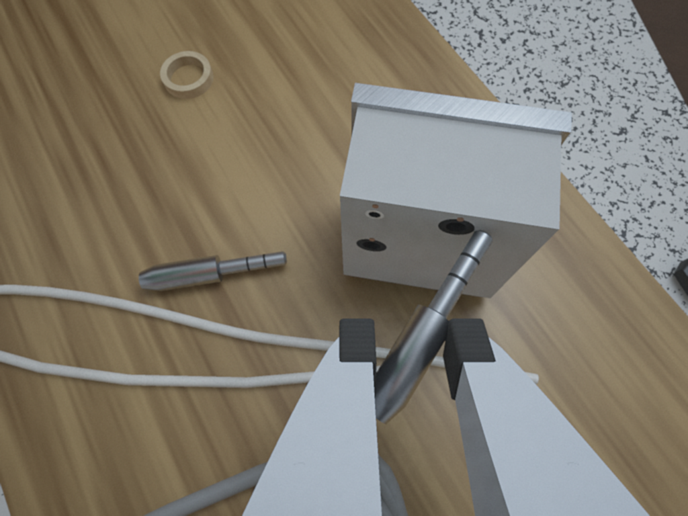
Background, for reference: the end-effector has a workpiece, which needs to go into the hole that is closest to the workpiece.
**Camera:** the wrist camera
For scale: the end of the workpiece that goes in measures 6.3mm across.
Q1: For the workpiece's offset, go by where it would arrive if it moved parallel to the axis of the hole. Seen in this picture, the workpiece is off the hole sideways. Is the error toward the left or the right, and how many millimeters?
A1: Toward the right, 9 mm
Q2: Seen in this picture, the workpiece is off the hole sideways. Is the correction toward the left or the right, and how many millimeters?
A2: Toward the left, 9 mm
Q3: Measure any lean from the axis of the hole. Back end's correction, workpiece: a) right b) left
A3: a
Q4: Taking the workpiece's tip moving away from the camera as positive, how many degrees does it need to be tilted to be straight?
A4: 2°
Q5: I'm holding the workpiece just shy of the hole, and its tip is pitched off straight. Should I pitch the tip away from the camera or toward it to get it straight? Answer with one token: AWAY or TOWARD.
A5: AWAY
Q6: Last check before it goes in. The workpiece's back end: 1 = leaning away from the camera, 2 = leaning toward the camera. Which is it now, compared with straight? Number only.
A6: 1
